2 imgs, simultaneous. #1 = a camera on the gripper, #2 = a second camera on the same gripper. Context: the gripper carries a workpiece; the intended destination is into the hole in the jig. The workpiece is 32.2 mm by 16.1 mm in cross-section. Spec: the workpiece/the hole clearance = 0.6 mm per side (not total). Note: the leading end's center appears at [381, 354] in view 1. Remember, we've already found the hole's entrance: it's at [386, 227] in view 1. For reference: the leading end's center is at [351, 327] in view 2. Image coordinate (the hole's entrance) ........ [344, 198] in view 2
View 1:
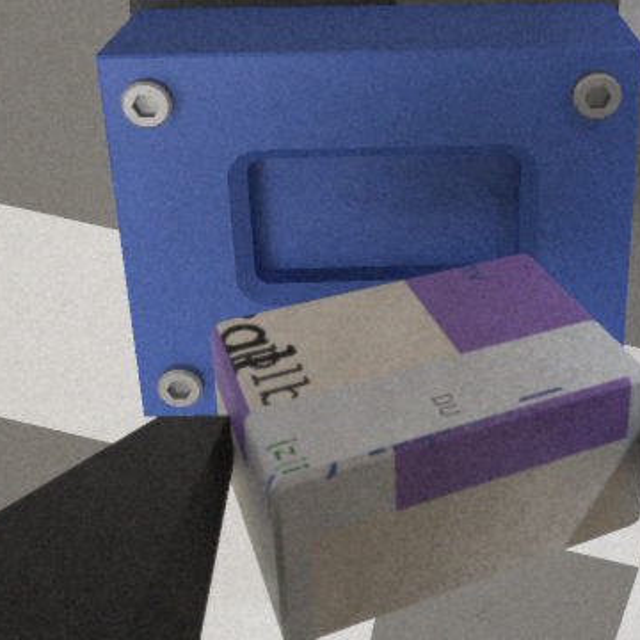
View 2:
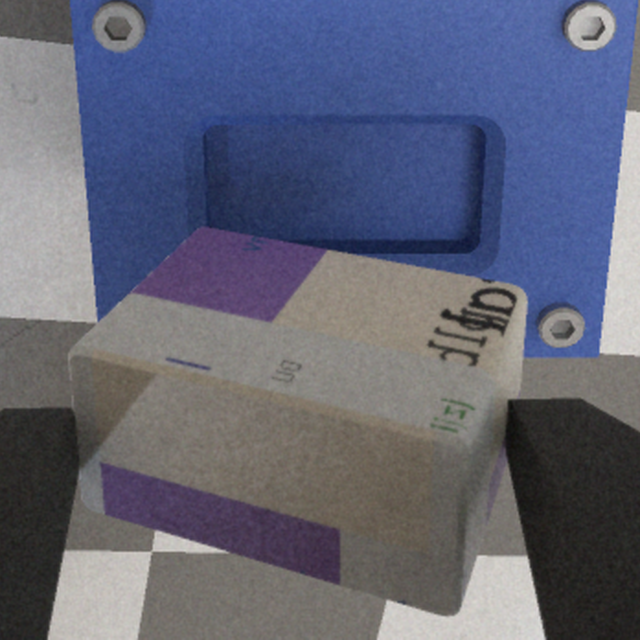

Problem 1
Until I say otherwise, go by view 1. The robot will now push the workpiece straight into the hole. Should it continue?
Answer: No. Tilt the workpiece's rear end 21 deg to the left, pivoting on its leading end. Then guide it straight in.

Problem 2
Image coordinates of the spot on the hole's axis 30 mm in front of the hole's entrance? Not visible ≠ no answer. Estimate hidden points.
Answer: [381, 373]

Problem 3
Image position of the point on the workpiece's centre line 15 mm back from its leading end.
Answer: [442, 449]

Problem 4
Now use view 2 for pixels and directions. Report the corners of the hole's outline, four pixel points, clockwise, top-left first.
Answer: [200, 131], [489, 131], [481, 262], [206, 262]

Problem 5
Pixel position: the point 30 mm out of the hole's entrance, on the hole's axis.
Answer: [353, 345]

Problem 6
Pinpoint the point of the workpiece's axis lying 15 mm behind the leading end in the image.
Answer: [291, 422]

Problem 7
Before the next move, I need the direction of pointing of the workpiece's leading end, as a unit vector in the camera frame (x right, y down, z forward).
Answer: [0.36, -0.32, 0.88]

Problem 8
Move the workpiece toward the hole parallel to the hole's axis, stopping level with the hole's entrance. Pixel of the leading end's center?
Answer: [344, 199]

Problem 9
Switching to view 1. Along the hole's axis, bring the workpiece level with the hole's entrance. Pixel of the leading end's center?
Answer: [386, 226]

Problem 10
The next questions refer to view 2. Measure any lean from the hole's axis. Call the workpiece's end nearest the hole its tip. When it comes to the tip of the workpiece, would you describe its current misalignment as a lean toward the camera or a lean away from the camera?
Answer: Away
